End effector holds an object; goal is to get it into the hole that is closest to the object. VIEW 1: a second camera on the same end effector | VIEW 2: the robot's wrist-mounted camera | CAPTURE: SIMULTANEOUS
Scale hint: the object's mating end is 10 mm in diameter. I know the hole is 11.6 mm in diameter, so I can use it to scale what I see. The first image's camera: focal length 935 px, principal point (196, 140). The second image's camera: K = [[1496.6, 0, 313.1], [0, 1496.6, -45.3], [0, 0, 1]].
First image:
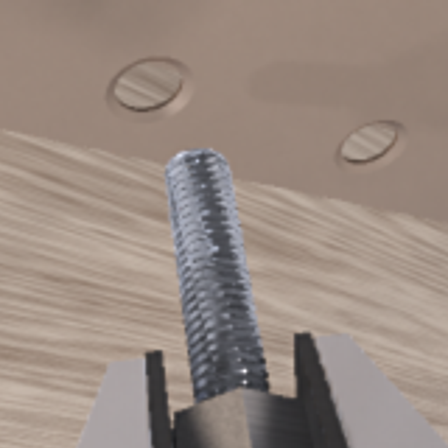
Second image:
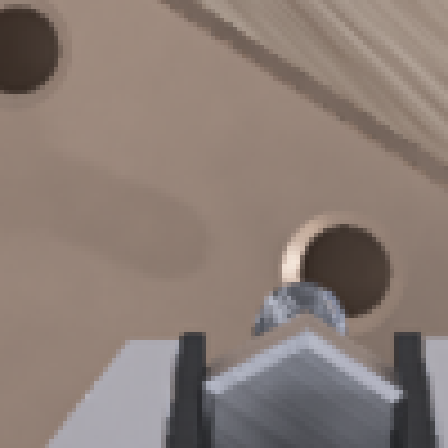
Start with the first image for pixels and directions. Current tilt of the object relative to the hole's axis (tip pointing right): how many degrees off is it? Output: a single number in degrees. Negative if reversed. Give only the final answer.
+7
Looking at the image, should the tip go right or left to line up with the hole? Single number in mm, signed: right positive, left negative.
-3.2
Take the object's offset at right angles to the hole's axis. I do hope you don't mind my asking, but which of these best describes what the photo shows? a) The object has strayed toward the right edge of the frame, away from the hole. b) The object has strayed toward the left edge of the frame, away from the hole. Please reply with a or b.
a
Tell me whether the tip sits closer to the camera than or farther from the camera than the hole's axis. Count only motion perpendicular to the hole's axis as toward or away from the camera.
Closer
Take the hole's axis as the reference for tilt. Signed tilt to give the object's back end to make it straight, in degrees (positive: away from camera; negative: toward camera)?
+2°
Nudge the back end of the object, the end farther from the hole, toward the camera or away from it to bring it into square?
Away from it
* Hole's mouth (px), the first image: (150, 91)
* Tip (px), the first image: (196, 168)
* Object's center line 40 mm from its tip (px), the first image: (235, 414)
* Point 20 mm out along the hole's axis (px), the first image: (179, 181)
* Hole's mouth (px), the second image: (343, 272)
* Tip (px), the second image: (300, 325)
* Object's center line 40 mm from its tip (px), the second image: (301, 416)
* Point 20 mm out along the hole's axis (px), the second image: (325, 297)
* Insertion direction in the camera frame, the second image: [0.12, 0.07, 0.99]
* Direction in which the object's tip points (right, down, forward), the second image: [-0.01, 0.06, 1.00]
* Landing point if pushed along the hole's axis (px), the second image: (322, 296)
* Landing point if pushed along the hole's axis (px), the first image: (165, 75)
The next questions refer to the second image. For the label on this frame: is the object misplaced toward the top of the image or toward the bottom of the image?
Bottom
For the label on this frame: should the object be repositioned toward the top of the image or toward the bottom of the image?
Top
